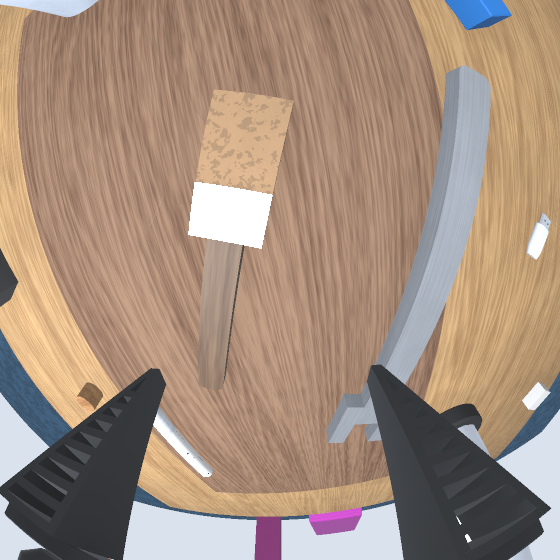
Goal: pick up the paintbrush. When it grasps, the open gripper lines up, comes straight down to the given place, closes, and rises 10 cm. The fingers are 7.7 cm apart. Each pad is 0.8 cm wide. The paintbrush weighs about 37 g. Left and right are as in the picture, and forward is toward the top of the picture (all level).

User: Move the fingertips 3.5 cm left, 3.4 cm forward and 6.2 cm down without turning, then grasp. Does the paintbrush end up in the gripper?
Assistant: Yes
